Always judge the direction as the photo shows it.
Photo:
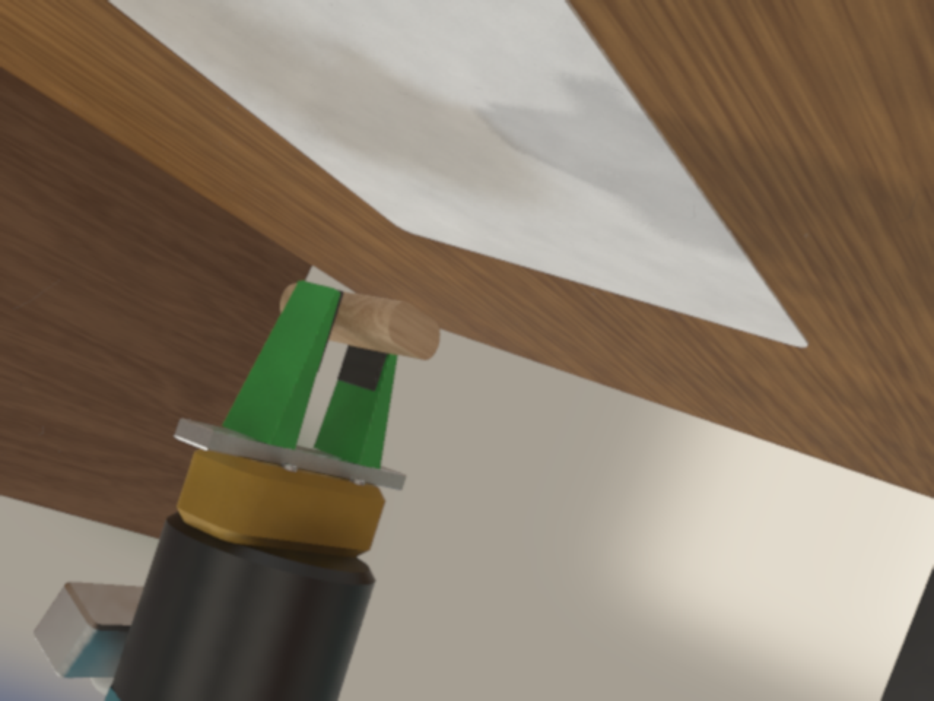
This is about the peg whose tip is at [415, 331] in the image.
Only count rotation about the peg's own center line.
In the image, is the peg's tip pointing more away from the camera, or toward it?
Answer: toward
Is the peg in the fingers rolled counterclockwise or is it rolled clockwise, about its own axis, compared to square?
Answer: clockwise
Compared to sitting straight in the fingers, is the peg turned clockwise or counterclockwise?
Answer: clockwise
